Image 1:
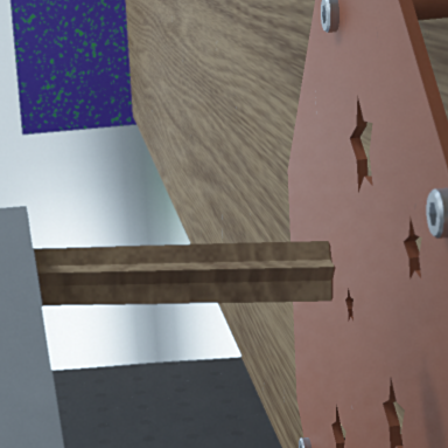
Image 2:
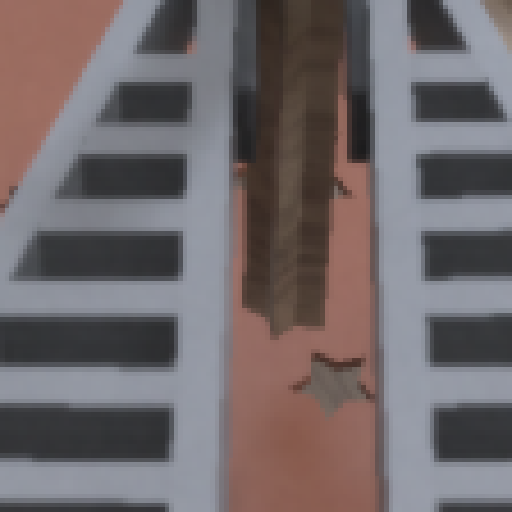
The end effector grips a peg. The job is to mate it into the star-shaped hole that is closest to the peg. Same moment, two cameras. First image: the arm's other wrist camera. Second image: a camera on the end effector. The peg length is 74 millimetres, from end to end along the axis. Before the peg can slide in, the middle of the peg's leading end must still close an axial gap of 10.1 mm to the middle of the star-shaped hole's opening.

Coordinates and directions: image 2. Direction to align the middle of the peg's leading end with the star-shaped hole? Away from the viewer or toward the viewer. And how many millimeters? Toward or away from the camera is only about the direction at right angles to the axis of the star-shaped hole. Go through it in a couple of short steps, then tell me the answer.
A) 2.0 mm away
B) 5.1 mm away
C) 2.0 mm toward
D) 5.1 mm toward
Image 2: leading end at (287, 310), star-shaped hole at (333, 382)
Image 1: leading end at (330, 272), star-shaped hole at (413, 251)
Let g be the gap along the axis, d the offset away from image 2's camera, and s the offset to the right in image 2
s ≈ -4.7 mm
In image 2 it looks 7.2 mm out along the axis: 0.57 g + 0.82 d + 0.02 s = 7.2
In image 1 it looks 10.9 mm out along the axis: 0.97 g + 0.19 d - 0.18 s = 10.9
Solving: g = 10.0 mm, d = 2.0 mm
Answer: C

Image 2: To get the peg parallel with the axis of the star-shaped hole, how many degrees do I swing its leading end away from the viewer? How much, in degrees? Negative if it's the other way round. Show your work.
Leading end at (287, 310)
30 mm back along its center line: (297, 97)
If it were straight, that would be at (284, 108)
The difference has a component of 11.3 px away from the viewer
At about 8.22 px/mm, that's 11.3 / 8.22 = 1.4 mm
Its back end leans asin(1.4 / 30) = 3° that way, so its leading end points toward the viewer
Answer: 3

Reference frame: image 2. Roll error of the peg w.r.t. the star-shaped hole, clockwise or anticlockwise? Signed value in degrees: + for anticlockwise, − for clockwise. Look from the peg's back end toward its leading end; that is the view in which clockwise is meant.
-9

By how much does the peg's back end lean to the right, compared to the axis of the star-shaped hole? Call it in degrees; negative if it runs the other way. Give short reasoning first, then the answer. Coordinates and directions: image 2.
Leading end at (287, 310)
30 mm back along its center line: (297, 97)
If it were straight, that would be at (284, 108)
The difference has a component of 12.2 px to the right
At about 11.27 px/mm, that's 12.2 / 11.27 = 1.1 mm
Its back end leans asin(1.1 / 30) = 2° that way, so its leading end points to the left
Answer: 2
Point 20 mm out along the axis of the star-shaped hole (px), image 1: (260, 263)
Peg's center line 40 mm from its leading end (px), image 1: (41, 278)
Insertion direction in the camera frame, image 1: [0.99, -0.08, -0.11]
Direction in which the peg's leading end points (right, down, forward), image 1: [0.99, -0.02, -0.11]
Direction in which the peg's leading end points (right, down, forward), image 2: [-0.01, 0.75, 0.66]
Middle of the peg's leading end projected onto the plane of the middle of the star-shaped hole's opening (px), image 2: (287, 367)
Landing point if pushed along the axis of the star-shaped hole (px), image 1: (405, 266)

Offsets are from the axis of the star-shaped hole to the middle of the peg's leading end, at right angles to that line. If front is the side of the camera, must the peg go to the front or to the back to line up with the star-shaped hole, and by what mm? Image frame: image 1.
To the front, 4.7 mm.

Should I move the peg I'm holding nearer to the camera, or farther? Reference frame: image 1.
I should move it nearer.

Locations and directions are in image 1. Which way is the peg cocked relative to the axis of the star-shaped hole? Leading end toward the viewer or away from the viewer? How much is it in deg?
0°
